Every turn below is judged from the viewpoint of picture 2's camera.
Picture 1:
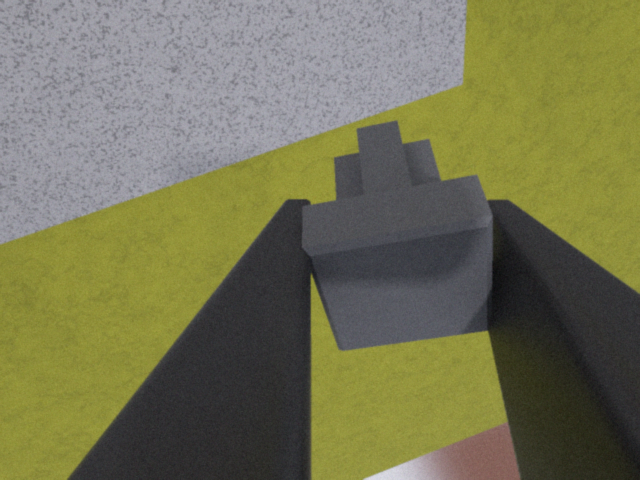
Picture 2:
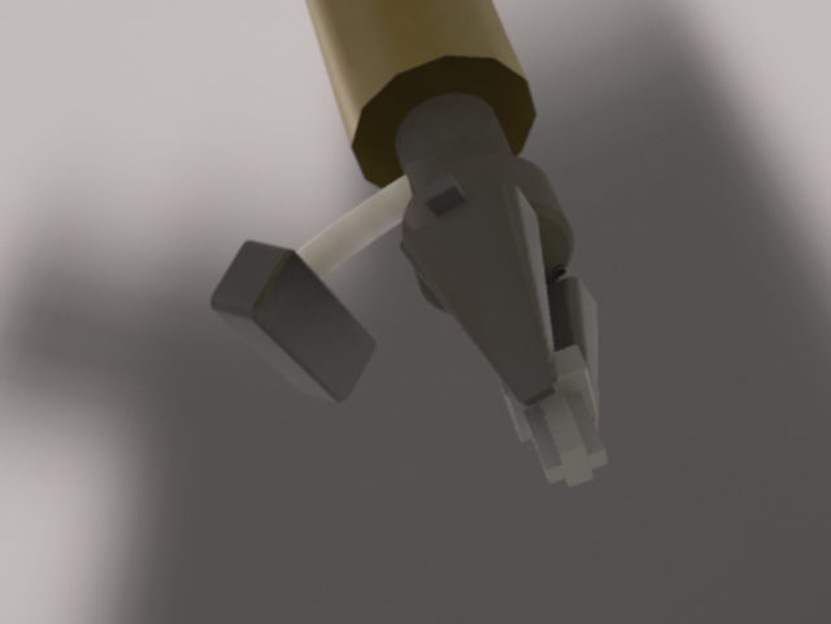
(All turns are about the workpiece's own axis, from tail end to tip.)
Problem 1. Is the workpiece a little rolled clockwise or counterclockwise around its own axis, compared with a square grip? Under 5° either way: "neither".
clockwise

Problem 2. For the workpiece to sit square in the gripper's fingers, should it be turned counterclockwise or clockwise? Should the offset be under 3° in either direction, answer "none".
counterclockwise
